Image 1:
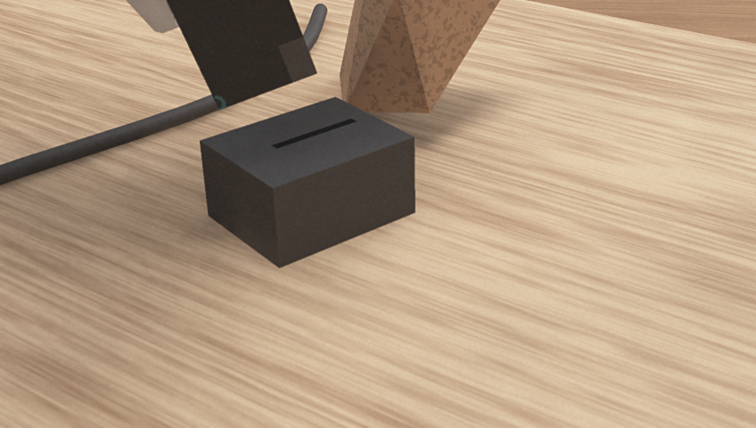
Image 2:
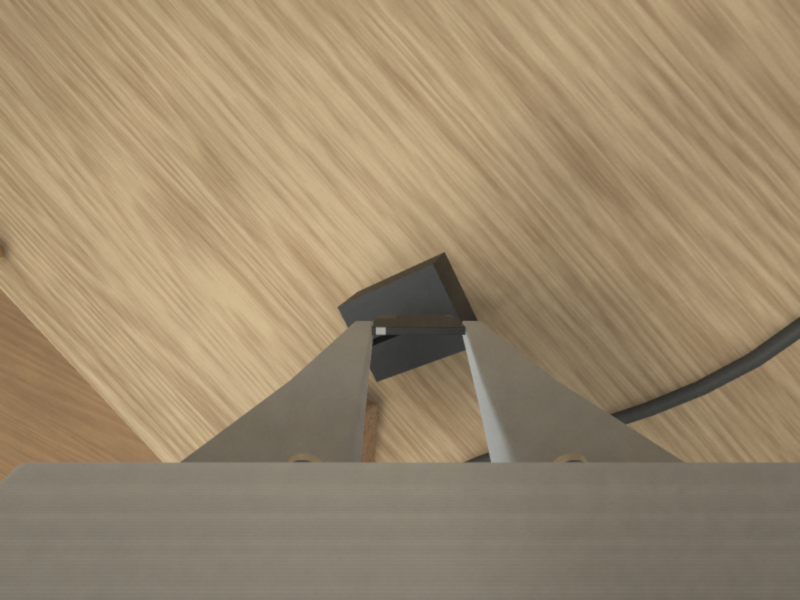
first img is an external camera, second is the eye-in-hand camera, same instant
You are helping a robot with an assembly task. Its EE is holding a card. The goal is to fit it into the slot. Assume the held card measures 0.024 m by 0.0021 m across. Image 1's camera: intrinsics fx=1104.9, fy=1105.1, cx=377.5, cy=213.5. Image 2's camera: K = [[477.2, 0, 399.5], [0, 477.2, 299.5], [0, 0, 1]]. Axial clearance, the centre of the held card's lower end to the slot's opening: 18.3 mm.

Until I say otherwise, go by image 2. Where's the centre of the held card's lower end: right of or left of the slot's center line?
right
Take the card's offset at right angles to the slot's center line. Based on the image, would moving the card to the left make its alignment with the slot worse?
No
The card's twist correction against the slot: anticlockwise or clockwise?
The twist correction is anticlockwise.
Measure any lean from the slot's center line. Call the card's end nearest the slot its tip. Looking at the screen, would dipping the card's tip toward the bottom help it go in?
No
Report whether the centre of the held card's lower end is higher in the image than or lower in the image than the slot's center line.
higher
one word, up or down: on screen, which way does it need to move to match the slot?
down
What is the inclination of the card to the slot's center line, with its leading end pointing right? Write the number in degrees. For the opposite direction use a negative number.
-16
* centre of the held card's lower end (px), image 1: (267, 89)
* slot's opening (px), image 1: (314, 133)
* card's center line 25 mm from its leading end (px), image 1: (230, 2)
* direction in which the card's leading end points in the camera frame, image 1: [0.25, 0.66, 0.70]
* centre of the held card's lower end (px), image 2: (414, 318)
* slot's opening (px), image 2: (396, 332)
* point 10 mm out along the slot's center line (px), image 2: (388, 342)
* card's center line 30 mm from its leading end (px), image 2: (418, 329)
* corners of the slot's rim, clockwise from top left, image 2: (368, 340), (423, 318), (426, 324), (371, 346)
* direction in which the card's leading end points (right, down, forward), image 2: [0.00, -0.06, 1.00]
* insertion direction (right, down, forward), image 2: [0.28, -0.30, 0.91]
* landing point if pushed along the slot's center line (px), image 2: (427, 301)
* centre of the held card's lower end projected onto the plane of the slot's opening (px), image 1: (273, 161)
